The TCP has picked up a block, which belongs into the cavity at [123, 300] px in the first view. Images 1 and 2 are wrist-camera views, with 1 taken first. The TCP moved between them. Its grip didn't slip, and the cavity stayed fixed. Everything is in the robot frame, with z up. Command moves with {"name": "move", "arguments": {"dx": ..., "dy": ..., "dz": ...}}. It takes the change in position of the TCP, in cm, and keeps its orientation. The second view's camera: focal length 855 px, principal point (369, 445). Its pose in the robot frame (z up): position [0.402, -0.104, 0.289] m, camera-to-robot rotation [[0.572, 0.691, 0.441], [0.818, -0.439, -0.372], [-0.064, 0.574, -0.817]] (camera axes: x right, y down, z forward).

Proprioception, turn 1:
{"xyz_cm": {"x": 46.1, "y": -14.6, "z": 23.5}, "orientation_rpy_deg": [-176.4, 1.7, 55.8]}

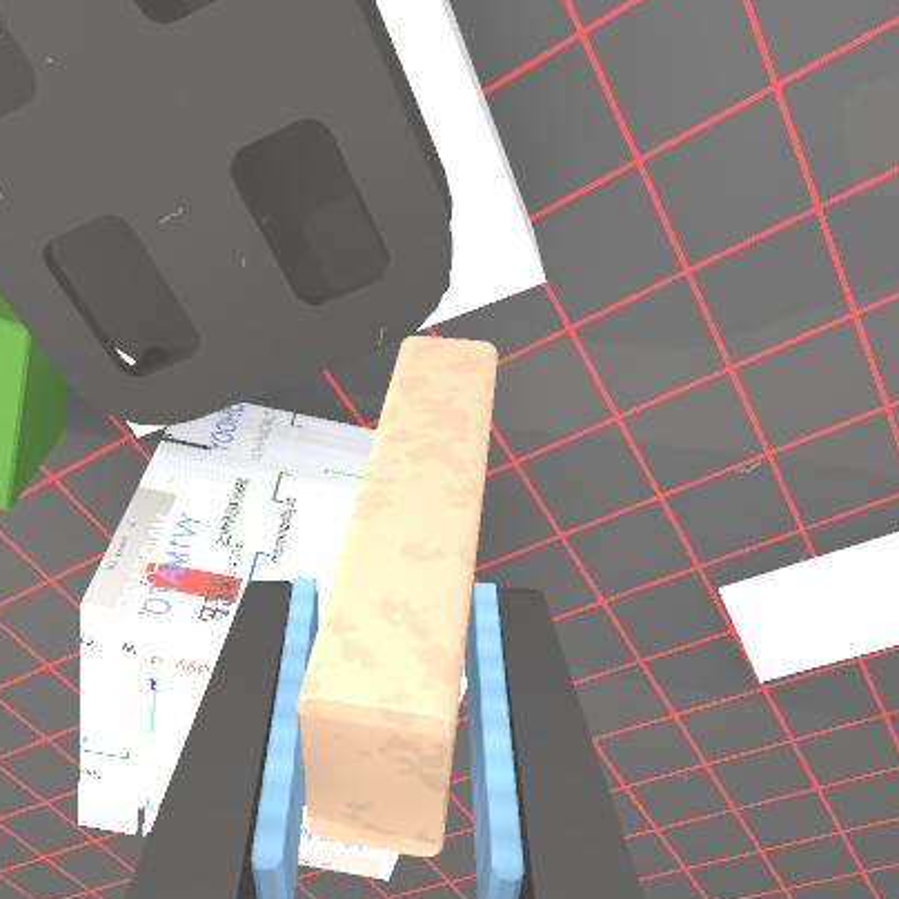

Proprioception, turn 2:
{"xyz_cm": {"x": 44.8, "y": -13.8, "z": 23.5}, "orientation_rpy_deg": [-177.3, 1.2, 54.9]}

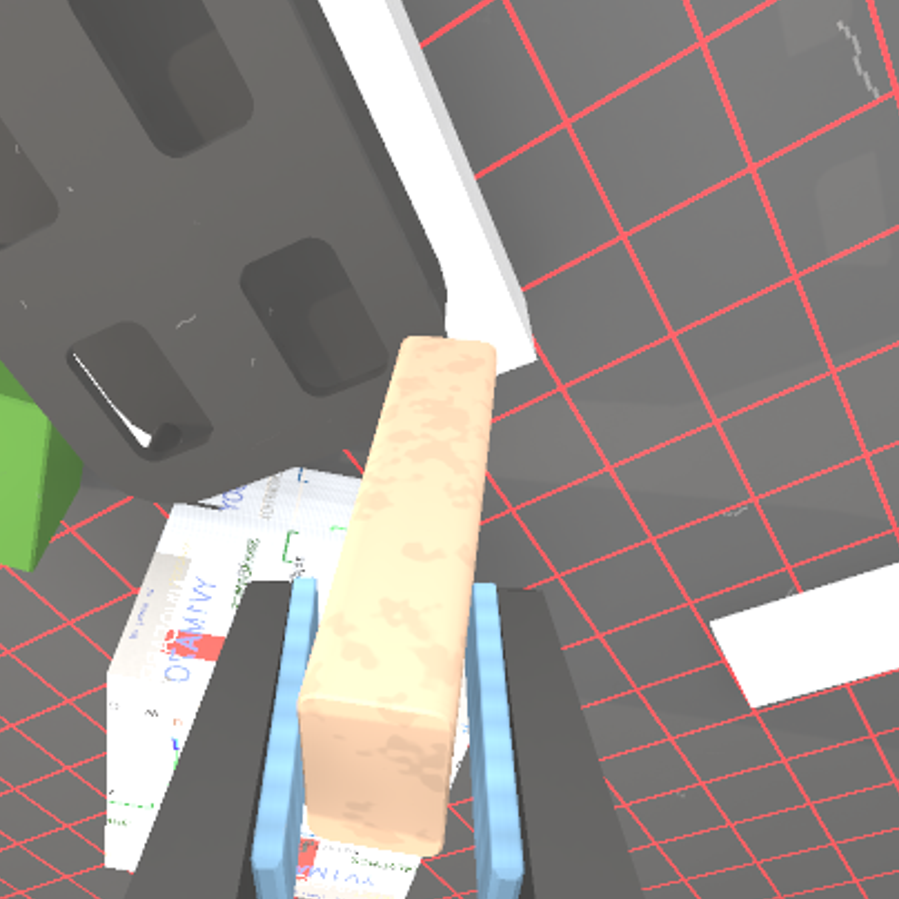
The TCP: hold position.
{"name": "move", "arguments": {"dx": 0.0, "dy": 0.0, "dz": 0.0}}
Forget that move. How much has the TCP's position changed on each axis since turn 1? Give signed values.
{"x": -1.3, "y": 0.8, "z": 0.0}
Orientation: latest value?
[-177.3, 1.2, 54.9]
